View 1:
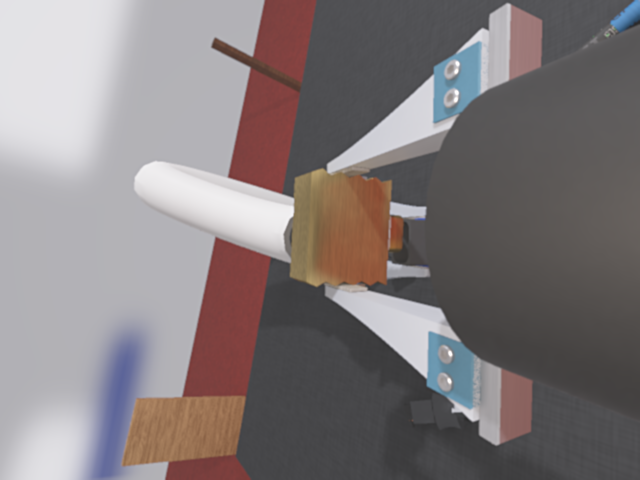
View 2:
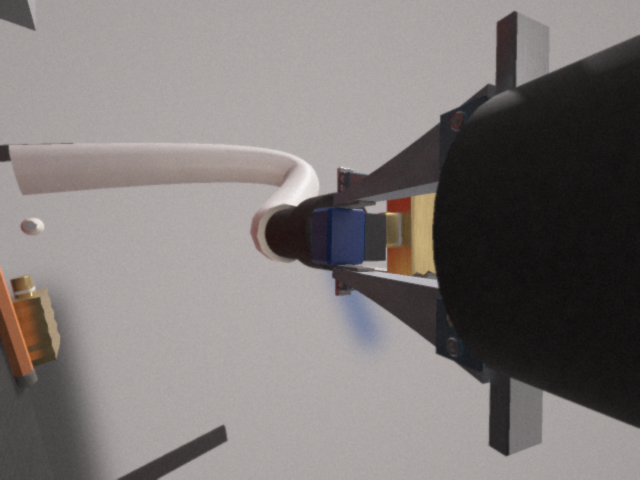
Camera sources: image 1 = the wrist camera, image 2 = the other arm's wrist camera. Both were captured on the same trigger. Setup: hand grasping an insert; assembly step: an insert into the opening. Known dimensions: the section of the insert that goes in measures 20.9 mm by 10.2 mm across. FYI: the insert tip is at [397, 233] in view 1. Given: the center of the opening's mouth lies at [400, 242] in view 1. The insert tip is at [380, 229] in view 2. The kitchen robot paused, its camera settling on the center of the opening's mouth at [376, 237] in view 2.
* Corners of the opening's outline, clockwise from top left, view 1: [393, 221], [409, 221], [408, 263], [393, 261]
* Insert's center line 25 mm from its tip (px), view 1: [360, 231]
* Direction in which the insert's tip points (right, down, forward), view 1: [0.88, 0.04, 0.47]
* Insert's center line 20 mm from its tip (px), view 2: [405, 229]
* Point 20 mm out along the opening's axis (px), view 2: [402, 238]
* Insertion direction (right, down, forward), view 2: [-0.85, -0.02, -0.53]
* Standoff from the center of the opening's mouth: 4.5 mm
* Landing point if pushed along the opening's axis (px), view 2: [374, 229]
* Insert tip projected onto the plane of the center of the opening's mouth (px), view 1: [403, 234]

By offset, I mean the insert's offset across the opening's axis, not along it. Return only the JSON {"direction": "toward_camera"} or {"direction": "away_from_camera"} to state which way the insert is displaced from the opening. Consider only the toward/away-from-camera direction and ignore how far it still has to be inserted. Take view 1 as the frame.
{"direction": "toward_camera"}

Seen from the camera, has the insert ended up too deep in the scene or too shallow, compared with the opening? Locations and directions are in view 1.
Too shallow

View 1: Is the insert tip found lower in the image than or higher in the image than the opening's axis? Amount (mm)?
Higher, 4.7 mm

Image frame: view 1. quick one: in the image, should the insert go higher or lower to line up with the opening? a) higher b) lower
b

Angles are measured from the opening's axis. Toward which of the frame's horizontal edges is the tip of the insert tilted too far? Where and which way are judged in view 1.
Toward the bottom edge

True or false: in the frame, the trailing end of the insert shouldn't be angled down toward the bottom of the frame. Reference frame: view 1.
False

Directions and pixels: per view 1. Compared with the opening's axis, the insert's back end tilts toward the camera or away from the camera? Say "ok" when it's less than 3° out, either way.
ok

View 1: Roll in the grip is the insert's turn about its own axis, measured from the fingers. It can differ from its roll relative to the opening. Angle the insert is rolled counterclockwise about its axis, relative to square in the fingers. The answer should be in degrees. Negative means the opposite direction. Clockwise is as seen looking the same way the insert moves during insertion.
0

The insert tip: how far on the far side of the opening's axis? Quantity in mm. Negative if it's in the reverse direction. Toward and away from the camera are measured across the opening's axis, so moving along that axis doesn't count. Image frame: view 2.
+2.1

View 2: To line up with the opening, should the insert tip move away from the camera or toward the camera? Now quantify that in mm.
Toward, 2.1 mm
